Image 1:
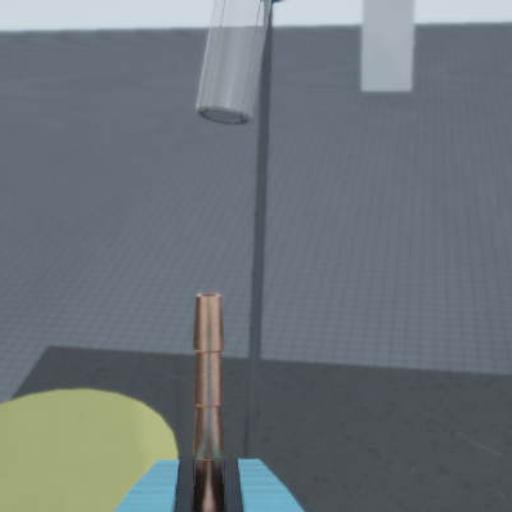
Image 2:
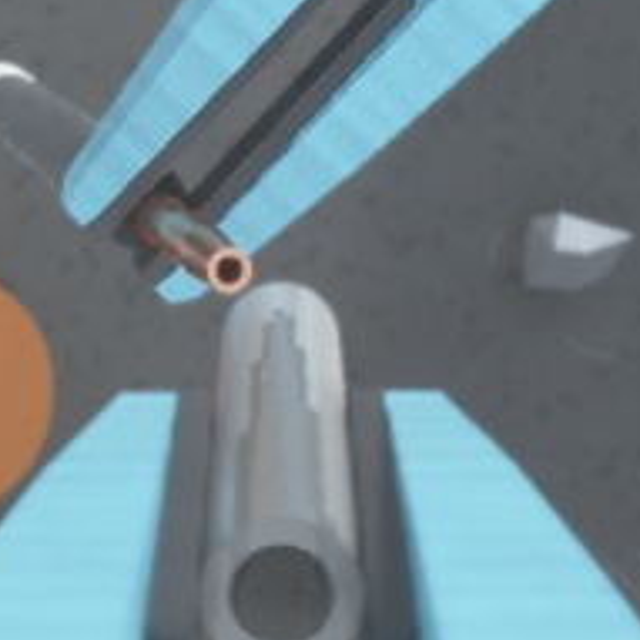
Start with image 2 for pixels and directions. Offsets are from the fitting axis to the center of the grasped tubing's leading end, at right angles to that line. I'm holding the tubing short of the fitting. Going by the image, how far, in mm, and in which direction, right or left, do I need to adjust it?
2.5 mm, right
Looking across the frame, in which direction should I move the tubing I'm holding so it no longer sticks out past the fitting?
To the right.
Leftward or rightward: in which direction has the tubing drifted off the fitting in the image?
Leftward
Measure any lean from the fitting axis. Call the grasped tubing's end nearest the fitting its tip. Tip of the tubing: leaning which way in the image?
Right
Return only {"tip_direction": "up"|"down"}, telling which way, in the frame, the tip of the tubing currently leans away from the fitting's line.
{"tip_direction": "up"}
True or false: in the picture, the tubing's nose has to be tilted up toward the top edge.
False
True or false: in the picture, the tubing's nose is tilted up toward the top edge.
True
